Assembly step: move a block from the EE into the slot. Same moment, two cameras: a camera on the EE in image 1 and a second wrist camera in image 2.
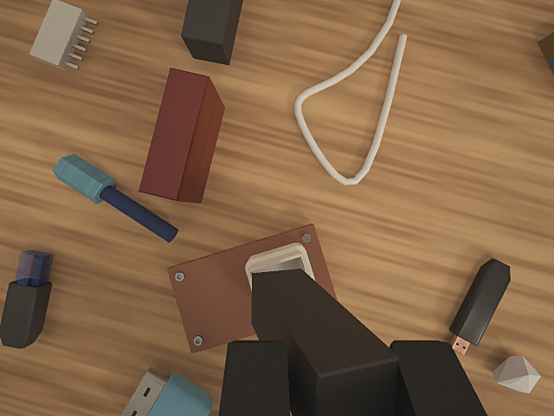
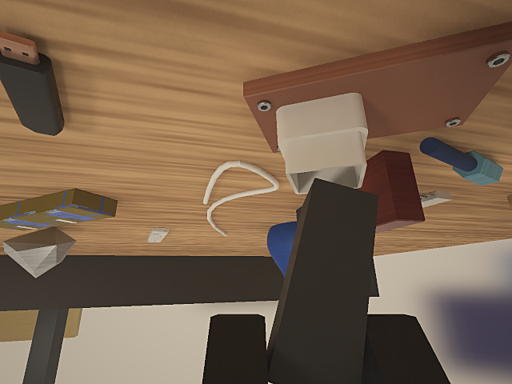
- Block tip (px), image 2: (336, 199)
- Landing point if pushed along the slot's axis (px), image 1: (276, 290)
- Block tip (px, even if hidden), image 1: (276, 294)
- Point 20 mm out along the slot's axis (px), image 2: (333, 239)
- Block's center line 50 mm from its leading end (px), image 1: (346, 392)
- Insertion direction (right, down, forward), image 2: [-0.02, -0.94, 0.33]
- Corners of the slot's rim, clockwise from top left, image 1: (249, 272), (301, 256), (317, 308), (265, 324)
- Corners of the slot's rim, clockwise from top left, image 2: (289, 173), (362, 164), (357, 187), (298, 193)
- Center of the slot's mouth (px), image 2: (326, 181)
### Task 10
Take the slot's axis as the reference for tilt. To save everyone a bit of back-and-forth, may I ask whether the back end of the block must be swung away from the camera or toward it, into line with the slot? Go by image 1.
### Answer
Toward
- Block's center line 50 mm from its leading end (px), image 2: (306, 368)
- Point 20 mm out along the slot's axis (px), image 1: (284, 306)
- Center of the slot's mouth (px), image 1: (283, 290)
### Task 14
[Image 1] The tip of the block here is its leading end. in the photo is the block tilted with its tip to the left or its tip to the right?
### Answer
left
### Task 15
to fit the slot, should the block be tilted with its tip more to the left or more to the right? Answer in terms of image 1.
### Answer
right
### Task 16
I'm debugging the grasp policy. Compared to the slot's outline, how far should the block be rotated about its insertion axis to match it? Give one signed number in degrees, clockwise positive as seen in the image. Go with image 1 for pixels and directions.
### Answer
-17.0°
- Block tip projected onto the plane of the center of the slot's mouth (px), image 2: (334, 181)
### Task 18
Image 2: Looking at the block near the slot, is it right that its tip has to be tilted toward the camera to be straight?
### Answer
Yes
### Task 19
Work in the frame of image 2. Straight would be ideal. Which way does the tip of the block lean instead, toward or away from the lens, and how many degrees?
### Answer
Away from the lens, 15.5°
